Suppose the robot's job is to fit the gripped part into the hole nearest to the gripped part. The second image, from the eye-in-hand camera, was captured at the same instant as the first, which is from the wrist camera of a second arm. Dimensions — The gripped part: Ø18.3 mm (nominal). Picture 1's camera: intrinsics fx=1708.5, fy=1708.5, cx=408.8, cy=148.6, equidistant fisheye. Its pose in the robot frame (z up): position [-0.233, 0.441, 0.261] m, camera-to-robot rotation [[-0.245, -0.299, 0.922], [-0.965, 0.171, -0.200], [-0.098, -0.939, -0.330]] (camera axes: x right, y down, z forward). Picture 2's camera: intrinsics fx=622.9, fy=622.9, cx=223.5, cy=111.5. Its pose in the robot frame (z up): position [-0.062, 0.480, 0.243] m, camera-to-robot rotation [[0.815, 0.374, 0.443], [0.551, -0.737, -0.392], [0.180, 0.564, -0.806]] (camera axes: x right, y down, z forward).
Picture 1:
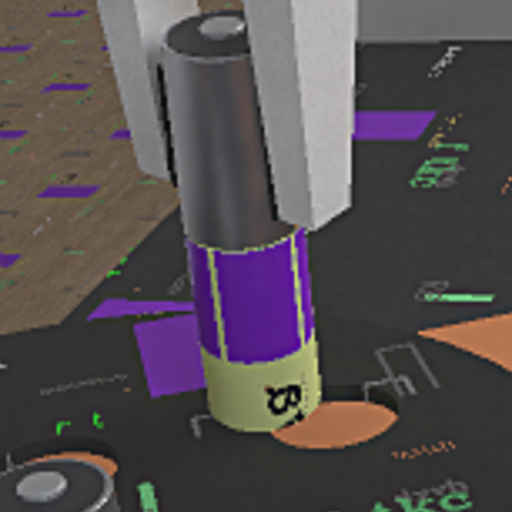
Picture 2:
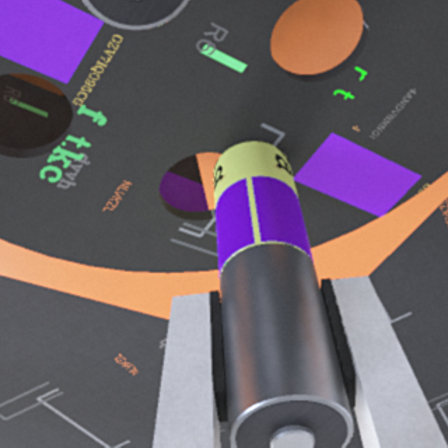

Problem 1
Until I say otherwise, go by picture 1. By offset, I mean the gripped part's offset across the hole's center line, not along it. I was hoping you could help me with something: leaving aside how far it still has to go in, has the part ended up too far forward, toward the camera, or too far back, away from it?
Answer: back
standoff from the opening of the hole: 1.4 mm
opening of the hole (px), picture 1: (333, 415)
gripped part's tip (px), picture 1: (264, 399)
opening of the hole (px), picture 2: (203, 188)

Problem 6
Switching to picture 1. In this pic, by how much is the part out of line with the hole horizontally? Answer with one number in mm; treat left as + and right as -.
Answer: +10.5 mm

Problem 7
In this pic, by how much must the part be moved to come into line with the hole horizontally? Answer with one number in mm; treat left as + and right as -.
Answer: -10.5 mm
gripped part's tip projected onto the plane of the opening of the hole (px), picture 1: (265, 407)
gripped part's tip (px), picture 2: (251, 173)
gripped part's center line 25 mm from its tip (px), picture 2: (263, 246)
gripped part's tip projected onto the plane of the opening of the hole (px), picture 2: (250, 169)
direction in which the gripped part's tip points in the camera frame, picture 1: [0.05, 0.88, 0.46]

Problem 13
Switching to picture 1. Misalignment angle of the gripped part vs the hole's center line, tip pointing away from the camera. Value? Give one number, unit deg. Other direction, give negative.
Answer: +8.6
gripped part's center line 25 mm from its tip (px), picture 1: (249, 269)

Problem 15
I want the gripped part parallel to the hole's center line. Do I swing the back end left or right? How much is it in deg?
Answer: 1.5° left
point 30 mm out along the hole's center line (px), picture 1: (310, 242)

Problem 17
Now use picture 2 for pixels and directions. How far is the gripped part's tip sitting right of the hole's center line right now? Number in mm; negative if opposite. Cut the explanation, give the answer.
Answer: +12.0

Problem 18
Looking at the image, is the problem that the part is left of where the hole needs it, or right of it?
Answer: It's right of it.

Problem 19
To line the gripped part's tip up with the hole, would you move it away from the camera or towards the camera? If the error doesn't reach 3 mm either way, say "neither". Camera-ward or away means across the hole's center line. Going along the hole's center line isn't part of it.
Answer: neither

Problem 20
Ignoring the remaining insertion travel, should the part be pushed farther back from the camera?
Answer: Yes.
